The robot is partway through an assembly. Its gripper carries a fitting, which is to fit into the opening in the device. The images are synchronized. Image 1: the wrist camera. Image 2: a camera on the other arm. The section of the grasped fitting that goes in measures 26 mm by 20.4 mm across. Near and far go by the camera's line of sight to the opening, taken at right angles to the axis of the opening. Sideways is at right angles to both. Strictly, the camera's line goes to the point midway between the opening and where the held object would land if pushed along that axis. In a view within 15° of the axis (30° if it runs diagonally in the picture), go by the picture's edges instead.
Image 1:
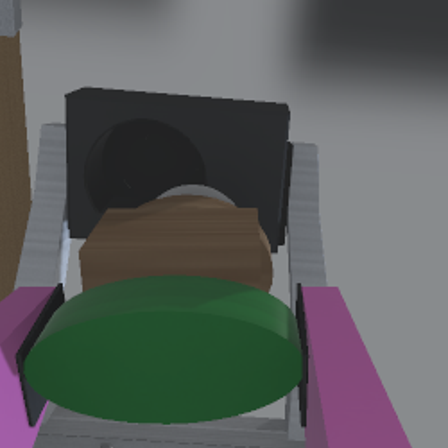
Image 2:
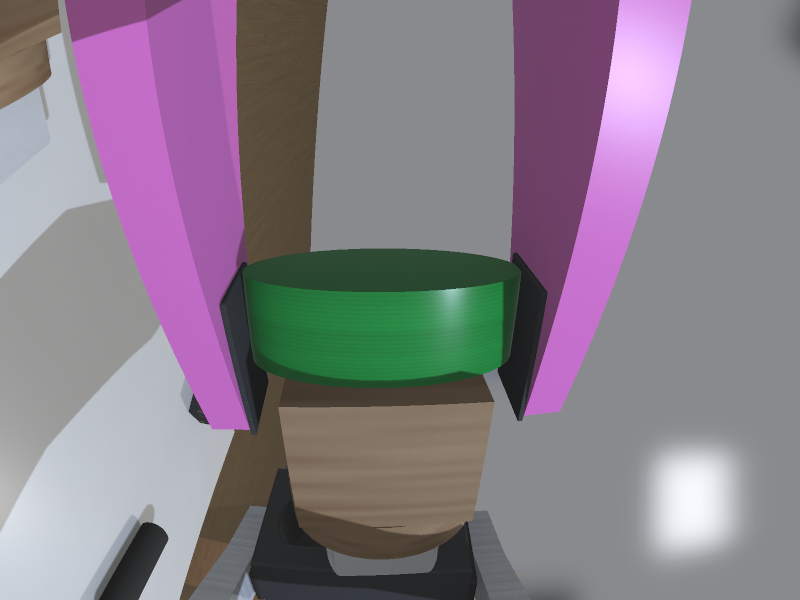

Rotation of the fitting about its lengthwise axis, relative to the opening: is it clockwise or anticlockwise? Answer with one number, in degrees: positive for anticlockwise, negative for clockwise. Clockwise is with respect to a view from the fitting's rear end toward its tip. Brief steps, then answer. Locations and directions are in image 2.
Across its tip, its midline runs from (330, 551) to (433, 548)
Matched to the opening, that would run from (330, 548) to (434, 551)
So it's rolled about 5° anticlockwise
=> +5
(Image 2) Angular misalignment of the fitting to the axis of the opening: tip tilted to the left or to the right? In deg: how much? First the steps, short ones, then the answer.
Tip at (382, 551)
50 mm back along its center line: (382, 379)
If it were straight, that would be at (375, 378)
The difference has a component of 6.9 px to the right
At about 5.85 px/mm, that's 6.9 / 5.85 = 1.2 mm
Its rear end leans asin(1.2 / 50) = 1° that way, so its tip points to the left
=> 1° left
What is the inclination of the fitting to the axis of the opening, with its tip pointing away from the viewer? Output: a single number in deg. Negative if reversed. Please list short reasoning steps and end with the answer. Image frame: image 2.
If it were straight, the fitting would be seen about 35° from end-on
It's seen about 35° from end-on
Its rear end leans 35 - 35 = 0°
=> 0
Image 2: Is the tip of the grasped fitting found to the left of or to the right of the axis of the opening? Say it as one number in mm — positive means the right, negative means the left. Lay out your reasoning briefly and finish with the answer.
Tip at (382, 551), opening at (335, 519)
Gap along the axis ≈ 2.8 mm
Pushed straight in, it lands at (382, 557)
Its miss has a component of 43.3 px to the right
Scale that way ≈ 3.98 px/mm
Offset = 43.3 / 3.98 = 10.9 mm
=> +10.9
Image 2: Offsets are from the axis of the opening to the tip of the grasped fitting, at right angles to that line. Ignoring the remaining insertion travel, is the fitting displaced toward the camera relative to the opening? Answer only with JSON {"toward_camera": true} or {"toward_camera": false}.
{"toward_camera": true}
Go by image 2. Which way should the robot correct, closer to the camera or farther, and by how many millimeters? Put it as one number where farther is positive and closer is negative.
+13.6 mm
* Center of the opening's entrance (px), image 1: (145, 181)
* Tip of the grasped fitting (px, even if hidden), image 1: (194, 234)
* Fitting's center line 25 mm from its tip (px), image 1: (187, 269)
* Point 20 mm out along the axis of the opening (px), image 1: (131, 201)
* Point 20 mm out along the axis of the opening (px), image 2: (327, 466)
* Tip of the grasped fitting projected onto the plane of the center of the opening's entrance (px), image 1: (195, 231)
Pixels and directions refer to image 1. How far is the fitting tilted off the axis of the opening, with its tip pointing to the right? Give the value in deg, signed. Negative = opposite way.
-1
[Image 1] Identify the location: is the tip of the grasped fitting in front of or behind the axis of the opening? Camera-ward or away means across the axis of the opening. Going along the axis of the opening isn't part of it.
Behind
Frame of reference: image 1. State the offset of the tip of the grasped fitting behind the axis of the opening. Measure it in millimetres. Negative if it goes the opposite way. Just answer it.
+6.1
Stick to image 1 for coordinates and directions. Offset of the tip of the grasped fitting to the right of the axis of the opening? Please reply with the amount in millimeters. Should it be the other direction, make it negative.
+16.3
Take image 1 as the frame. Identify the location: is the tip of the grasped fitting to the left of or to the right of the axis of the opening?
Right
